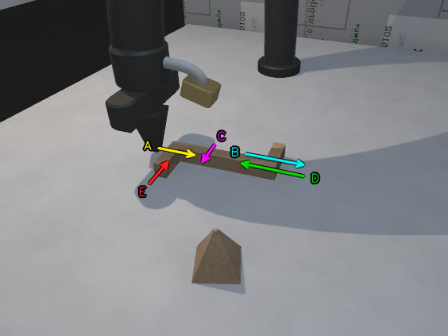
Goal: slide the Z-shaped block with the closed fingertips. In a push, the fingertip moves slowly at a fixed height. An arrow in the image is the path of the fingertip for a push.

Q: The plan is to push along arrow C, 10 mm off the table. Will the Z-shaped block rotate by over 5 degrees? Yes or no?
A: Yes
